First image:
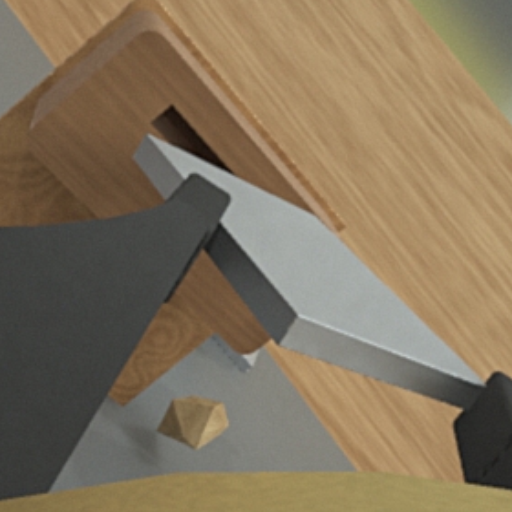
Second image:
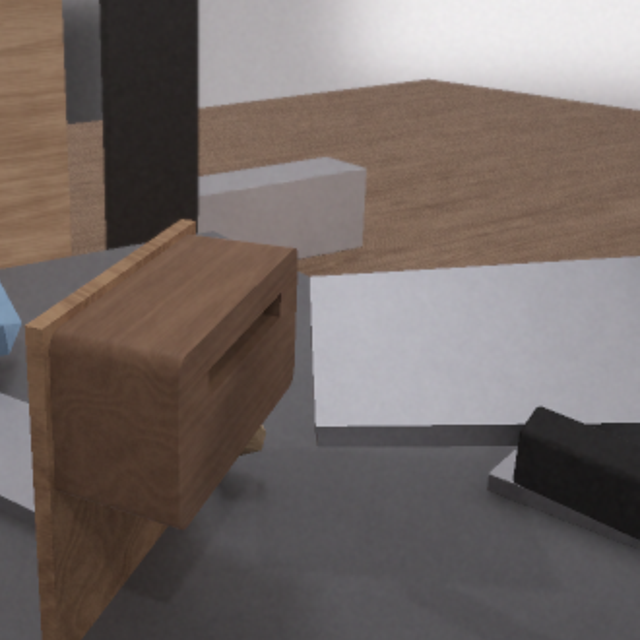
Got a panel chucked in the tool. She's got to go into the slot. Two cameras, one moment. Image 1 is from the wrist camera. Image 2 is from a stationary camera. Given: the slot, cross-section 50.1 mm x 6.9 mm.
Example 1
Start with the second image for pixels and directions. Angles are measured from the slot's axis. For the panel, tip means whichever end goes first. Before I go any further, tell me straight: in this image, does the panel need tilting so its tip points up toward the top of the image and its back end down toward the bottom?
Yes
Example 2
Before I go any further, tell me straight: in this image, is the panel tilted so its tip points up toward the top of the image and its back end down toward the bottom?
No
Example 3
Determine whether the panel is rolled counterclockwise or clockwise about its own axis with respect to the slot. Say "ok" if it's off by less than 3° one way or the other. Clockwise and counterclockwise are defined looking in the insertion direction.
Counterclockwise
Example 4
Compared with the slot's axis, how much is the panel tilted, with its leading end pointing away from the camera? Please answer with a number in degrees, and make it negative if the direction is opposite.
-11
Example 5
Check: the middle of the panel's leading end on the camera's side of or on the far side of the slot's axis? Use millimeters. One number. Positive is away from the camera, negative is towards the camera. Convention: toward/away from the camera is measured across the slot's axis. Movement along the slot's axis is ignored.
-7
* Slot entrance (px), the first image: x=230, y=190
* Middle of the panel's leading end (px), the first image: x=230, y=188
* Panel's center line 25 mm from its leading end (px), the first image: x=276, y=239
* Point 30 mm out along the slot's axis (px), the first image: x=246, y=235
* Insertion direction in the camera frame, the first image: [-0.21, -0.45, 0.87]
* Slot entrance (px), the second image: x=248, y=341
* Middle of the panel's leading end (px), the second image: x=312, y=354
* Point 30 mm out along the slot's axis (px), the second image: x=379, y=366
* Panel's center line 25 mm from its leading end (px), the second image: x=435, y=350
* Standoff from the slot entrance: 17 mm
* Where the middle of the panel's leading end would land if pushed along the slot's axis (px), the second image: x=239, y=340
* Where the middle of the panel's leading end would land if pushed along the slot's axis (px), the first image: x=222, y=165
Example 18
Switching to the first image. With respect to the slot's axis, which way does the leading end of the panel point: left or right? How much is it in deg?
Left, 12°
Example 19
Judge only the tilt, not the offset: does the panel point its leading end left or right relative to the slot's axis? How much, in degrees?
Left, 12°
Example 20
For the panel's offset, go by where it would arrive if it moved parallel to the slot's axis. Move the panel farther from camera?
Yes
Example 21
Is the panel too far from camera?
No
